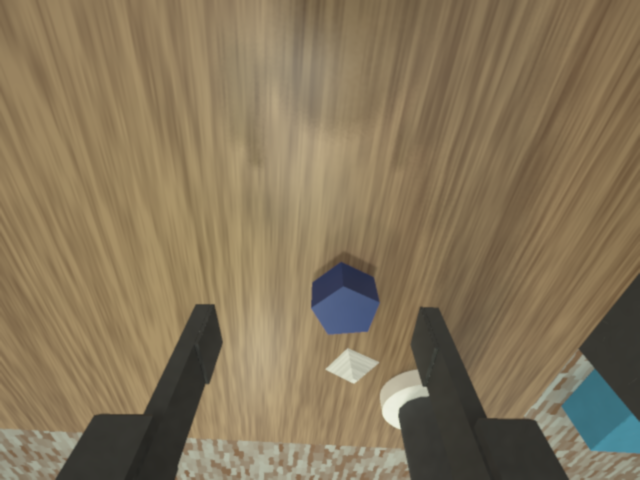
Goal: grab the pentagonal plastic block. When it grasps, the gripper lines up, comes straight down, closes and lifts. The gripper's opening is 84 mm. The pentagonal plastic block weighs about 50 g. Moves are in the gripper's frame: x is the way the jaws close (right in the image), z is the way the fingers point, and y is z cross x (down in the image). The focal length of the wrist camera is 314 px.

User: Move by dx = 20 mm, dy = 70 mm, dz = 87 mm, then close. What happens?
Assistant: It's held firmly, and lifts cleanly.
